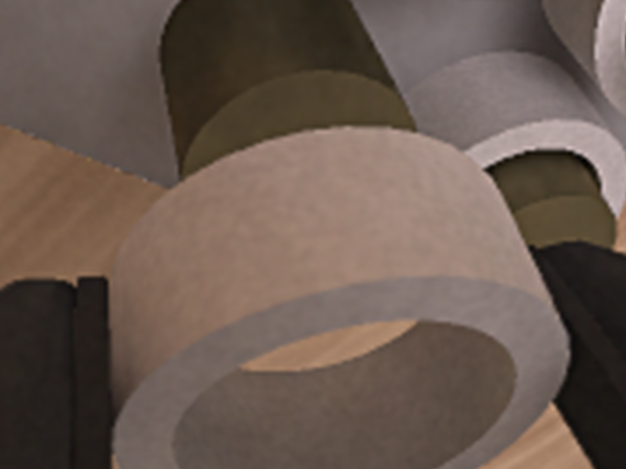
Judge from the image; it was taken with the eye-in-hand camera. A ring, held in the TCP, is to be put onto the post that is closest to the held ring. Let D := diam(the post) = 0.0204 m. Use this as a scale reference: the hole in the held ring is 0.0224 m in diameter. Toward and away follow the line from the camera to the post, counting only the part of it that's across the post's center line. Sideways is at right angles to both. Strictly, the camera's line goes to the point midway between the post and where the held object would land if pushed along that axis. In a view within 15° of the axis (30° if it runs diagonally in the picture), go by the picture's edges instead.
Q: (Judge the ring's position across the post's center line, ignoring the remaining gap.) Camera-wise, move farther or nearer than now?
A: Farther
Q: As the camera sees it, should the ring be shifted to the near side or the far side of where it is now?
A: the far side
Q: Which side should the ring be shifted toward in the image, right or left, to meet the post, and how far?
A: Right, 1.8 mm
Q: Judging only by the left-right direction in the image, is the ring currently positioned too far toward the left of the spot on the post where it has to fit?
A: Yes
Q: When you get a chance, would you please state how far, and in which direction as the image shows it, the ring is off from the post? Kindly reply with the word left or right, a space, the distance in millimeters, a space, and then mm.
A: left 1.8 mm
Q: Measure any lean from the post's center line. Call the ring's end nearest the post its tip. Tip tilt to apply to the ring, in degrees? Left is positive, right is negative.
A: +1.7°
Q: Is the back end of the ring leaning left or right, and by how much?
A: Left, 1.7°
